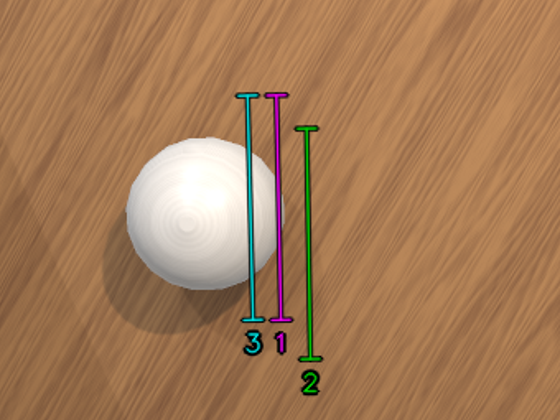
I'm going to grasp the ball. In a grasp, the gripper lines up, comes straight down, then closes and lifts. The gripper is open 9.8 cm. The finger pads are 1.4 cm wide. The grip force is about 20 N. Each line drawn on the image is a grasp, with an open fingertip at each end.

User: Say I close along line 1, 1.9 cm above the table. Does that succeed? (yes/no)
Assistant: no
